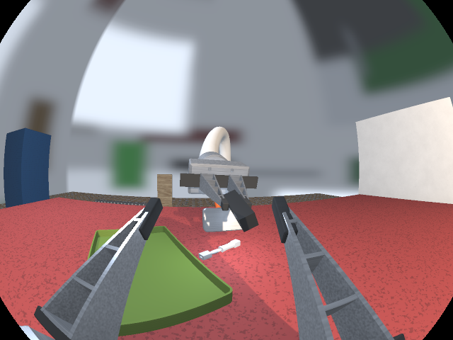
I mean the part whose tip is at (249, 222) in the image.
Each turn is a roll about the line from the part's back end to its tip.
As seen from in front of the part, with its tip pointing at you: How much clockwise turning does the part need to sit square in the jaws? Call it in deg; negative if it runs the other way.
27
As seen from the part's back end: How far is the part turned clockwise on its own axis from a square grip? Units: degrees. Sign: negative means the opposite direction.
27
